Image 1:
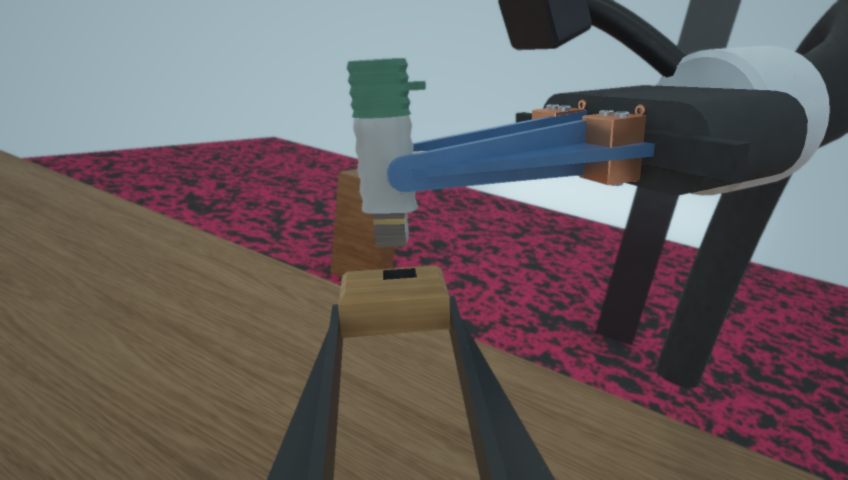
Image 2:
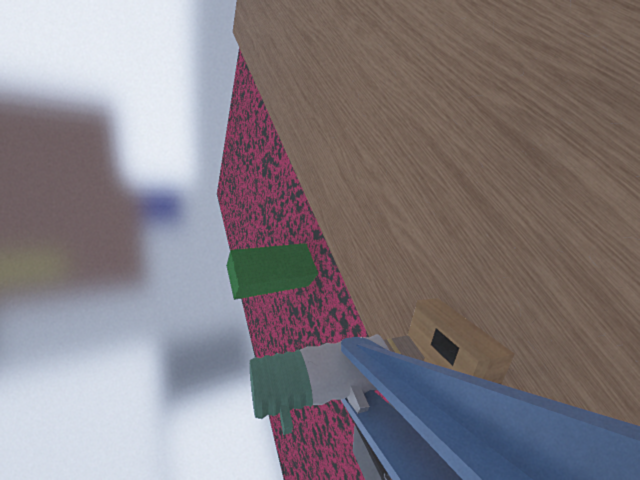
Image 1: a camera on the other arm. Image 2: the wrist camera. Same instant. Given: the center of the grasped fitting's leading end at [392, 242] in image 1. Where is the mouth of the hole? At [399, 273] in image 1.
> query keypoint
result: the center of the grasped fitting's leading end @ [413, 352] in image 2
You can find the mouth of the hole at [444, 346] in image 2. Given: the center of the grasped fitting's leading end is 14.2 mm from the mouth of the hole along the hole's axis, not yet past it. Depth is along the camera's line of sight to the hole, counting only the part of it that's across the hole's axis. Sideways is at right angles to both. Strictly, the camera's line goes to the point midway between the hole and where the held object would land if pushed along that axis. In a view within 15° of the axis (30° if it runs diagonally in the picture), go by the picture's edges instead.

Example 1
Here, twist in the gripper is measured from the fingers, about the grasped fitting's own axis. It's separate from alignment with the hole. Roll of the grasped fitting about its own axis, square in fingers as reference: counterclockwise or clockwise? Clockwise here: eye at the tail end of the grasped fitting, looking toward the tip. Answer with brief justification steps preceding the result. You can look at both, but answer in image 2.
Across its tip, its midline runs from [406, 341] to [421, 364]
Square in the fingers, that would run from [405, 347] to [423, 358]
So it's rolled about 30° clockwise
Answer: Clockwise
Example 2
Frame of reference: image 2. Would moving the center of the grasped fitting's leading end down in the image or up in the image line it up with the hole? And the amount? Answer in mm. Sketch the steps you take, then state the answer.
Tip at [413, 352], hole at [444, 346]
Gap along the axis ≈ 14.2 mm
Pushed straight in, it lands at [439, 347]
Its miss has a component of 0.2 px down in the image
Scale that way ≈ 2.56 px/mm
Offset = 0.2 / 2.56 = 0.1 mm
Answer: Up, 0.1 mm
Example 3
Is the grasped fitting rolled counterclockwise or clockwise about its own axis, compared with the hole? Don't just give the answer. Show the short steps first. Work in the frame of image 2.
Across its tip, its midline runs from [406, 341] to [421, 364]
Matched to the hole, that would run from [405, 343] to [422, 362]
So it's rolled about 11° clockwise
Answer: Clockwise
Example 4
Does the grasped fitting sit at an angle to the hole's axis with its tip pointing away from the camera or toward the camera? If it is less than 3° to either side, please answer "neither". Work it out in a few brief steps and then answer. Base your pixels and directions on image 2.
Tip at [413, 352]
50 mm back along its center line: [299, 376]
If it were straight, that would be at [300, 374]
The difference has a component of 1.6 px away from the camera
At about 0.77 px/mm, that's 1.6 / 0.77 = 2.1 mm
Its tail end leans asin(2.1 / 50) = 2° that way, so its tip points toward the camera
Answer: neither
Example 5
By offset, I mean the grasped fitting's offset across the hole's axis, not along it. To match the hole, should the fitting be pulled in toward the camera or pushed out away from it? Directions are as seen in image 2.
Pulled in
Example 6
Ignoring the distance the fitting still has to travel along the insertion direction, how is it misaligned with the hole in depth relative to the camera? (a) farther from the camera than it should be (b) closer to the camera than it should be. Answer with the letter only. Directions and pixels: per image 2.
a
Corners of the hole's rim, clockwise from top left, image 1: [382, 270], [415, 267], [417, 277], [383, 280]
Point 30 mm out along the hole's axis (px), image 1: [394, 201]
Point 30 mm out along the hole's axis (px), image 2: [386, 357]
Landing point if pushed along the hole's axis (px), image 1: [395, 276]
